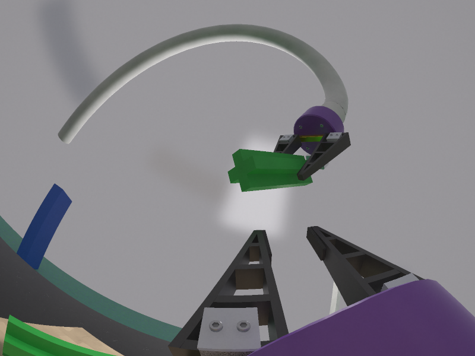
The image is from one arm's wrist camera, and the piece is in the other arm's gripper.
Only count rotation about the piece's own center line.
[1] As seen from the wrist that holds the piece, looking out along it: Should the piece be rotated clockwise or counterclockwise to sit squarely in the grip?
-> Counterclockwise

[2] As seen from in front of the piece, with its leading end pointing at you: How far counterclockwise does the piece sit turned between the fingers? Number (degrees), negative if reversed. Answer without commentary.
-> 26

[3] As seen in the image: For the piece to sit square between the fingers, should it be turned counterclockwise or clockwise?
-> Clockwise

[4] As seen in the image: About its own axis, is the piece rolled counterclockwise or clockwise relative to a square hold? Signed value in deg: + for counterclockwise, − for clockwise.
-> 26
